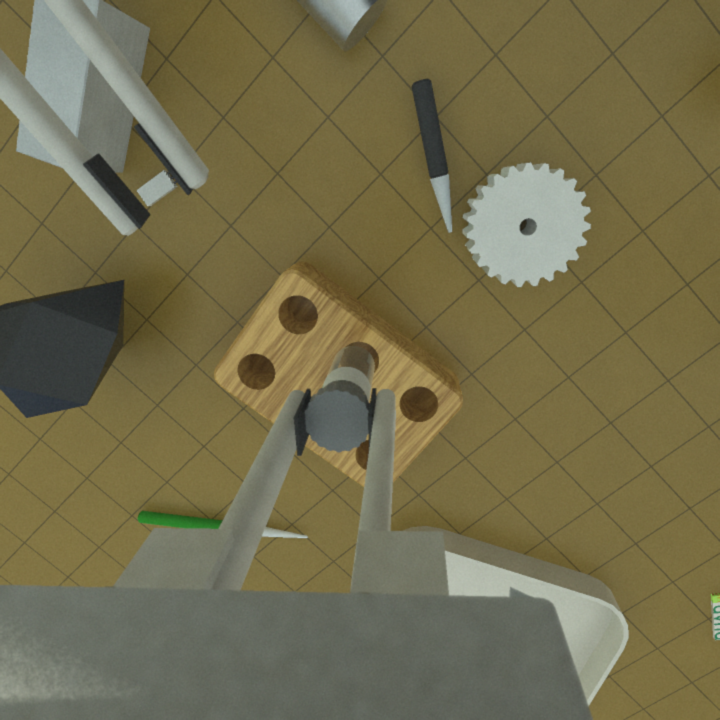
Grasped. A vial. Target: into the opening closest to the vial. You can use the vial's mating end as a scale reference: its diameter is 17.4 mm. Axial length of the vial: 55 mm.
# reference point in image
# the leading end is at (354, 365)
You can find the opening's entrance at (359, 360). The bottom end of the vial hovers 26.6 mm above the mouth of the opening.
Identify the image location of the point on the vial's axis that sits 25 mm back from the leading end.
(347, 387)
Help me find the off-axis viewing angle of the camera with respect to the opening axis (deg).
19°
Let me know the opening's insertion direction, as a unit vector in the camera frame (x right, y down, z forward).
[0.08, -0.32, 0.94]
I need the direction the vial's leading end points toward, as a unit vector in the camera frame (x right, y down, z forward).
[0.08, -0.32, 0.94]
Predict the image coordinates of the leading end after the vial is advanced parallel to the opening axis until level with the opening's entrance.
(359, 346)
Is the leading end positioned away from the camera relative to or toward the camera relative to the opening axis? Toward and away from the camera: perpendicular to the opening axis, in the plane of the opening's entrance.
toward
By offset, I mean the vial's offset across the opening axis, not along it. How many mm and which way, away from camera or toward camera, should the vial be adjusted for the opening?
6.7 mm away from the camera.
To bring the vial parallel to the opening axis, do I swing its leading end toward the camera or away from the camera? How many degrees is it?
0°
